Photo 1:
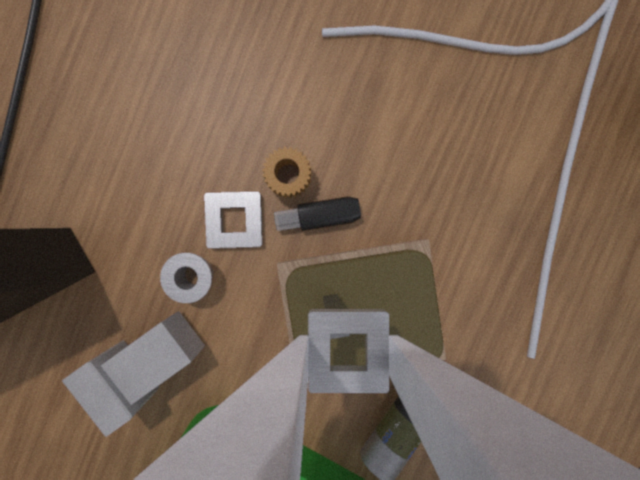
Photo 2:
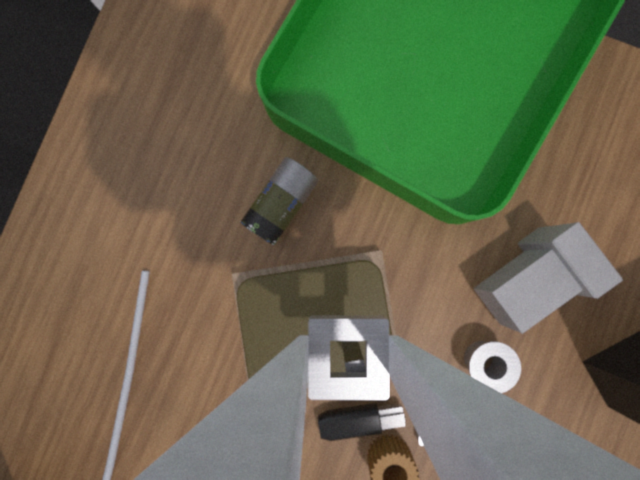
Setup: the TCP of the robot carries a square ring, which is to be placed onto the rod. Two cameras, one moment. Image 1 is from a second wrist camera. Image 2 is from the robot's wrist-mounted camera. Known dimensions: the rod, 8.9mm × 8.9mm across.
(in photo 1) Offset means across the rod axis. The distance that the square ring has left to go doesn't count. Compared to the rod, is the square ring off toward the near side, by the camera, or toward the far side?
Toward the far side, 9.0 mm.
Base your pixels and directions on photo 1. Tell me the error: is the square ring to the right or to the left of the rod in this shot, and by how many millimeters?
To the right, 1.4 millimeters
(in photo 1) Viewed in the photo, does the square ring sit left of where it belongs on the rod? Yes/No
No
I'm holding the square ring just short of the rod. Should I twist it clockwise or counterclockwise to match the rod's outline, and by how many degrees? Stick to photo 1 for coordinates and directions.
Counterclockwise, 9 degrees.
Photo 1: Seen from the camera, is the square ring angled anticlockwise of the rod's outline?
No
